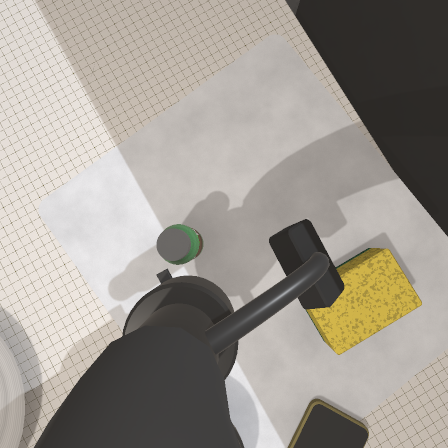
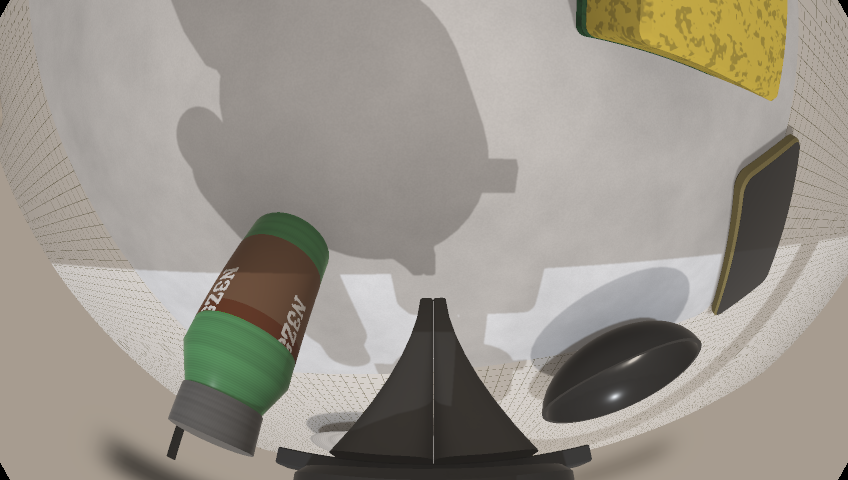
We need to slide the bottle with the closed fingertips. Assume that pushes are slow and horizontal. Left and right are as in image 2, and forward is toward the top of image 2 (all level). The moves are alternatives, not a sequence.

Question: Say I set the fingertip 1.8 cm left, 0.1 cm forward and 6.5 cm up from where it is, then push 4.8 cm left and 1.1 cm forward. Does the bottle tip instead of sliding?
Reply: Yes

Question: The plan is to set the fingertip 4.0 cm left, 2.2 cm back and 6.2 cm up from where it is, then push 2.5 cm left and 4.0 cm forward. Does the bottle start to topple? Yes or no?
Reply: Yes

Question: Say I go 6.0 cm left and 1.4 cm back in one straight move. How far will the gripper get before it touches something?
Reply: About 1.9 cm
